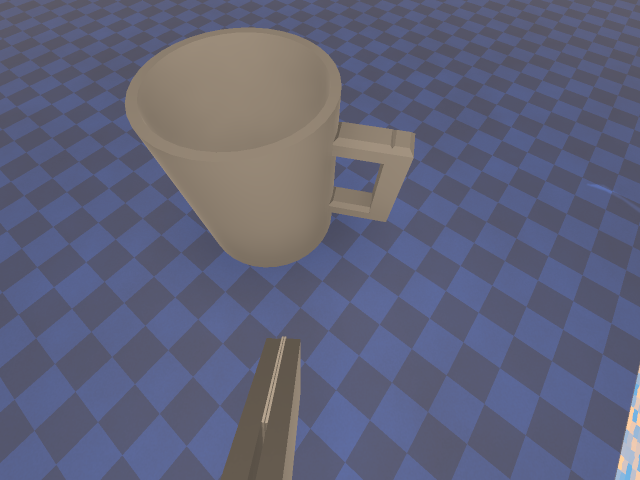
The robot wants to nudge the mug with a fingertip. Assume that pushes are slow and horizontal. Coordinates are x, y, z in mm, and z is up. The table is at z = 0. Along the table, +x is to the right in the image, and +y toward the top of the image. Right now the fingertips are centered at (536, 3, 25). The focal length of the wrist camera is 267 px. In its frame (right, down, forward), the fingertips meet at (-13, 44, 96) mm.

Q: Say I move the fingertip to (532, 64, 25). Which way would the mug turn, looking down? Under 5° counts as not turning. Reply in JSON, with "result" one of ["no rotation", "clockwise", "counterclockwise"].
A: {"result": "no rotation"}
